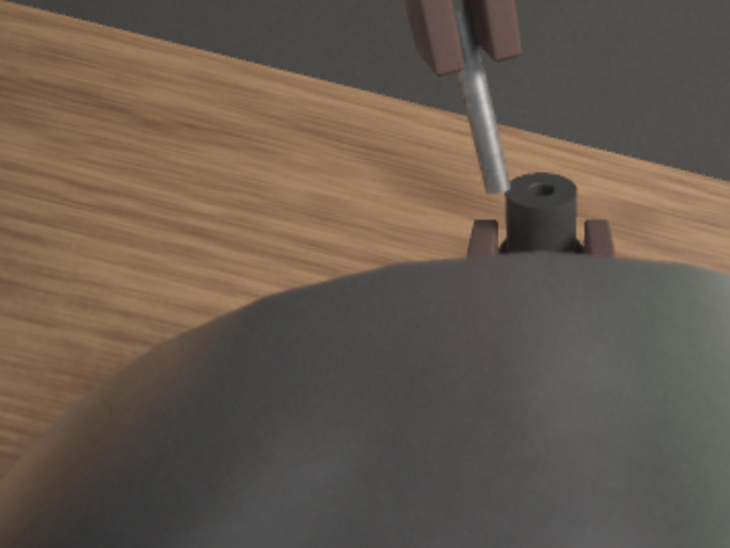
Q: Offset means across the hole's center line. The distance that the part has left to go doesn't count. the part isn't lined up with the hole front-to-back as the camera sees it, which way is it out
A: forward, toward the camera
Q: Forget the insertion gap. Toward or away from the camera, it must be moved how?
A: Away from the camera
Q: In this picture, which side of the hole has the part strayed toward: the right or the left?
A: It has strayed toward the left.
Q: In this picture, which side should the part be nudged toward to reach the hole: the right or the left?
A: It should be nudged toward the right.
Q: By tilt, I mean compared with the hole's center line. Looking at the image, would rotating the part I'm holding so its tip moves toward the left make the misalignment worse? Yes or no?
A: No
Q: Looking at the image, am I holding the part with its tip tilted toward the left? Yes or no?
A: No
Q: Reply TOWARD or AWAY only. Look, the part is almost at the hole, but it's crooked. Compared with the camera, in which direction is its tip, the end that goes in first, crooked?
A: TOWARD
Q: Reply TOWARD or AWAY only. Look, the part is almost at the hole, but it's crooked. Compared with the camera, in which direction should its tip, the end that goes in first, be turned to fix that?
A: AWAY
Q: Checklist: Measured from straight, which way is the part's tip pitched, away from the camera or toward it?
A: The tip is pitched 13° toward the camera.
